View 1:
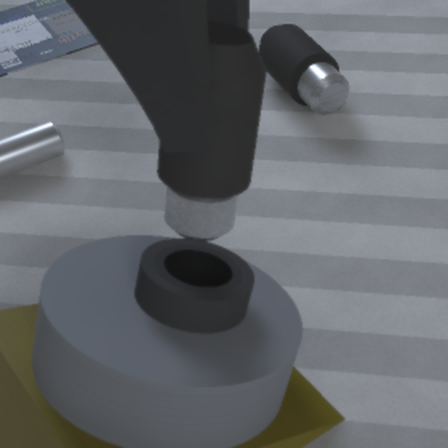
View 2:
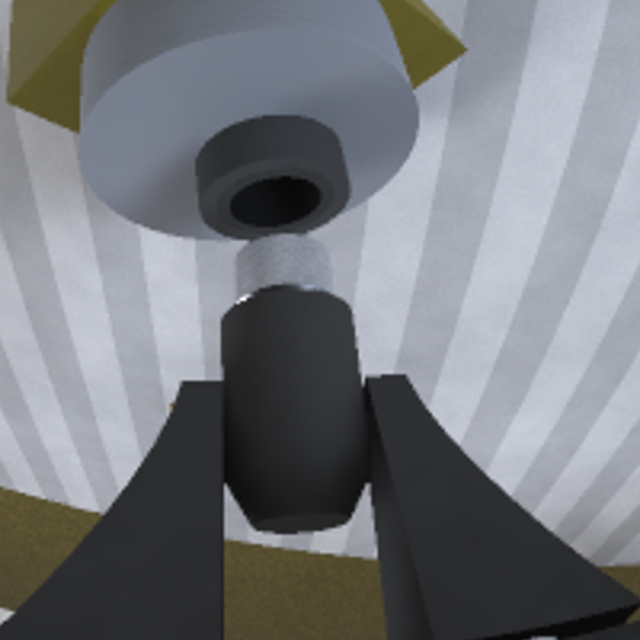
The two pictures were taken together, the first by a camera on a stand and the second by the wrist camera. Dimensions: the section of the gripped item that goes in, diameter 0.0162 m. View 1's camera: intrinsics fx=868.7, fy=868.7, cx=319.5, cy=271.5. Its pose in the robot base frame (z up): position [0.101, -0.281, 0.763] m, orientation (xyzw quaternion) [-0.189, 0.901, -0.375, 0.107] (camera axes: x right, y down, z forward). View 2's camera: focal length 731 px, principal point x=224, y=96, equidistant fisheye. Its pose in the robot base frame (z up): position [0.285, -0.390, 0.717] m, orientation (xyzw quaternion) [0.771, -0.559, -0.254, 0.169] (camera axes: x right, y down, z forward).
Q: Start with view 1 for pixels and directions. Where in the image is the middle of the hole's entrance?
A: x=198, y=268
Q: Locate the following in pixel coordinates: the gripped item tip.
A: x=198, y=228
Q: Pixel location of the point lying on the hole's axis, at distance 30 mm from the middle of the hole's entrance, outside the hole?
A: x=224, y=155
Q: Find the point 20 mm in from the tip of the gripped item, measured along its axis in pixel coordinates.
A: x=207, y=151
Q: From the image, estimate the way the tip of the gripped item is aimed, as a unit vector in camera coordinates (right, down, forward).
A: [-0.17, 0.82, 0.54]
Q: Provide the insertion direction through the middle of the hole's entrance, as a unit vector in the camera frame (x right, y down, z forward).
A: [-0.26, 0.84, 0.48]
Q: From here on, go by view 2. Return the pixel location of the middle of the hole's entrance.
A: x=275, y=203
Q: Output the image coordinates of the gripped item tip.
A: x=281, y=249
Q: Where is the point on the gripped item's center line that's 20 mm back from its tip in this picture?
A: x=289, y=356
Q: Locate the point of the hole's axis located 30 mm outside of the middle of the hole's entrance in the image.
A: x=300, y=359
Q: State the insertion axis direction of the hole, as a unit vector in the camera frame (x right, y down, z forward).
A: [-0.09, -0.75, 0.65]
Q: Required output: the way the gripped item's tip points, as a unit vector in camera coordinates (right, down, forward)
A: [-0.02, -0.70, 0.72]
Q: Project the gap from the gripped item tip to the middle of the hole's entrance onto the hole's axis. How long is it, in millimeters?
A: 10.6 mm
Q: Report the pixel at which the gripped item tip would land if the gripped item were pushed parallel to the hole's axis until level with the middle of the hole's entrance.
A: x=273, y=197
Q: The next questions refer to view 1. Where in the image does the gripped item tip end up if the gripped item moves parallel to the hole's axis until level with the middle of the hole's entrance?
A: x=189, y=266
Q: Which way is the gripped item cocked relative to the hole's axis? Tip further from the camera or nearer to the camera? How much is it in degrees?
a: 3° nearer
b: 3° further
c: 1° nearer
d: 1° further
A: b
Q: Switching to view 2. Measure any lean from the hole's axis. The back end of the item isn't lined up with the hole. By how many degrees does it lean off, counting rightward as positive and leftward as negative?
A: -4°
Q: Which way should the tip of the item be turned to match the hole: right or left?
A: Left
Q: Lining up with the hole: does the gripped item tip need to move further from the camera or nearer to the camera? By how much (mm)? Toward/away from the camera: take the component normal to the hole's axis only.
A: 2.1 mm further
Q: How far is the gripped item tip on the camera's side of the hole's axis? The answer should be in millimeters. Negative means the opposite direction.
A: 2.1
